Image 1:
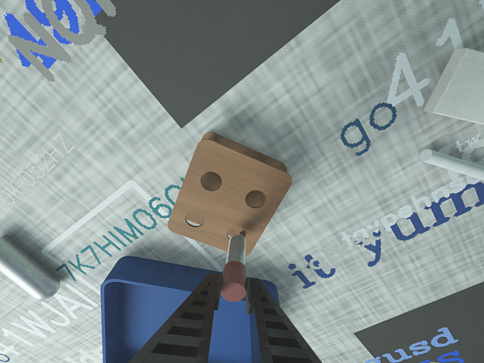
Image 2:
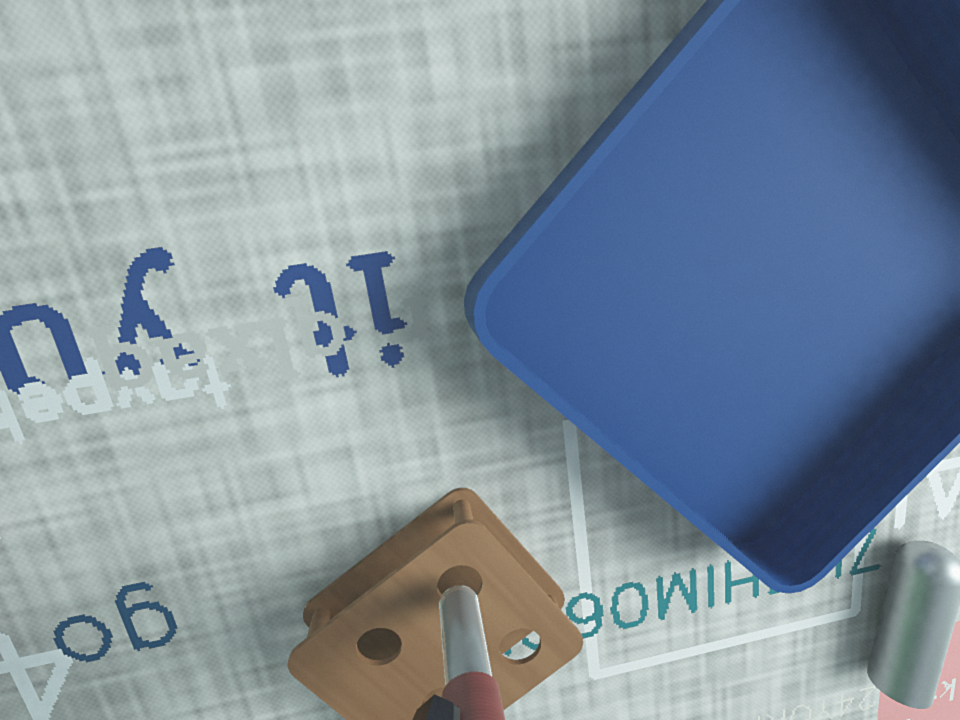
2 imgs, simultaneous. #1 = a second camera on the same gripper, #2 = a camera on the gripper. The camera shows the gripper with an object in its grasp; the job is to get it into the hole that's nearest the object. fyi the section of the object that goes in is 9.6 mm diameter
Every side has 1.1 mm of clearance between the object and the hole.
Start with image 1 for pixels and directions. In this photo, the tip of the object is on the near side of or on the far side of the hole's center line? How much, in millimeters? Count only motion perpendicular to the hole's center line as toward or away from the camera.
0 mm
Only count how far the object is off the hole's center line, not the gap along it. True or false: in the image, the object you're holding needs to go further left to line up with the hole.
True
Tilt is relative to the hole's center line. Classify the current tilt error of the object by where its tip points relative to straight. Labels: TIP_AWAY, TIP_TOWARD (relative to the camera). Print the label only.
TIP_AWAY
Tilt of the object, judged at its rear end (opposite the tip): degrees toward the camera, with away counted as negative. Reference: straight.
2°
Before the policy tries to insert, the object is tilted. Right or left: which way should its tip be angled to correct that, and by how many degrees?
Left, 2 degrees
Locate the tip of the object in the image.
(237, 239)
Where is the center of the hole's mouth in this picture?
(236, 234)
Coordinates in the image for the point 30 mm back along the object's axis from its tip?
(234, 279)
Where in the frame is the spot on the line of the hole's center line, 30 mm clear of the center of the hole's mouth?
(234, 272)
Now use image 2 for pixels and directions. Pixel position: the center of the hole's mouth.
(459, 585)
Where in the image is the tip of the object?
(458, 599)
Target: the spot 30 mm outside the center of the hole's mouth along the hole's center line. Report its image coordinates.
(474, 692)
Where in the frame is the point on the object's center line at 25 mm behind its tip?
(471, 697)
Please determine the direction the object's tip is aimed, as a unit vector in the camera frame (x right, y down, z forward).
[-0.14, -0.26, 0.95]
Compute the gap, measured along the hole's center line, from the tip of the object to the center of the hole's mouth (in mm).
5 mm
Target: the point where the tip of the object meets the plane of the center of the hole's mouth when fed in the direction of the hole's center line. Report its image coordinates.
(456, 585)
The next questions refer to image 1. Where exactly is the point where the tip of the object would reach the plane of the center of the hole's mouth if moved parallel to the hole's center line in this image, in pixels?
(237, 234)
